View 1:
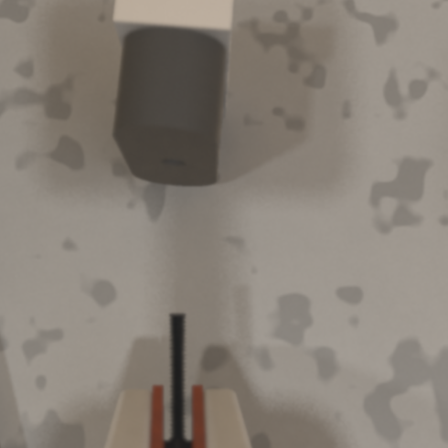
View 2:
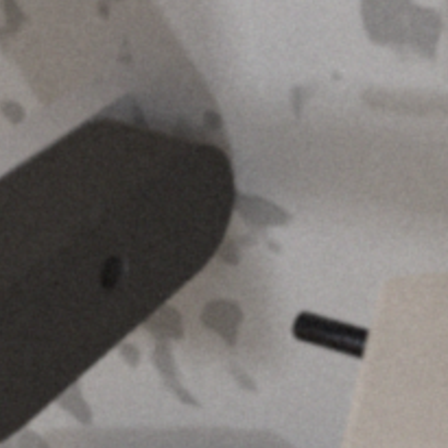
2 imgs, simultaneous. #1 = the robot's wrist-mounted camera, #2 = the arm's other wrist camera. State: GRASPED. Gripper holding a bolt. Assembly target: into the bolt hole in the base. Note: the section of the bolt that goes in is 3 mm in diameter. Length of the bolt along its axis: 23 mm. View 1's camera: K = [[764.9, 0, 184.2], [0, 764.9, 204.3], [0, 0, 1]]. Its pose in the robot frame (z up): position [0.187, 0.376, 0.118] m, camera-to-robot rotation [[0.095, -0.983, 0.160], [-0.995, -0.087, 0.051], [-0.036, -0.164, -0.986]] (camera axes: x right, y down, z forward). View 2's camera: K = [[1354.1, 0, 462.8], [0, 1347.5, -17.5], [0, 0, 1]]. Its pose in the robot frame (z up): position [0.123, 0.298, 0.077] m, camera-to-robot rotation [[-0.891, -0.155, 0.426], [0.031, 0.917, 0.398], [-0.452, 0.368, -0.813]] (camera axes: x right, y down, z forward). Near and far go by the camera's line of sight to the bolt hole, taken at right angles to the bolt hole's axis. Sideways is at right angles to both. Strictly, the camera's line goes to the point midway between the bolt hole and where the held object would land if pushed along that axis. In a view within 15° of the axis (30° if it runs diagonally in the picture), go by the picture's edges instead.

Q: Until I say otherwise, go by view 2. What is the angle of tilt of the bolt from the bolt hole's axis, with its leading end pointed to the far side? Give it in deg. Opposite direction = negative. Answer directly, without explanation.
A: 8

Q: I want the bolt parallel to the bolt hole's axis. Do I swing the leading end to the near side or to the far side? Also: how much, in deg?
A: near side, 8°

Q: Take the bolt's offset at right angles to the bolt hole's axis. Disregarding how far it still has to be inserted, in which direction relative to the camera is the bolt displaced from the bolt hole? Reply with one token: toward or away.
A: toward
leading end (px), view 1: [177, 313]
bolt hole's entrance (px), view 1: [173, 162]
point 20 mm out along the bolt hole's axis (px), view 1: [161, 275]
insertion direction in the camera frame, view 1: [0.09, -0.98, 0.16]
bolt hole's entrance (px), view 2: [114, 273]
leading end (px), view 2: [300, 325]
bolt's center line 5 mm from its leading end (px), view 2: [340, 336]
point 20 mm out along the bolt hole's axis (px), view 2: [265, 320]
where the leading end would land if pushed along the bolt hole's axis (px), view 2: [93, 260]
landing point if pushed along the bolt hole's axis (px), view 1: [192, 160]

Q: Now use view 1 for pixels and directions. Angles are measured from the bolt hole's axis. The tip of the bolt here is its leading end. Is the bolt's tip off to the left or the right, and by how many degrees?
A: The left, 6°

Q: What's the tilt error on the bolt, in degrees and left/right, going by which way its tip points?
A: 6° left
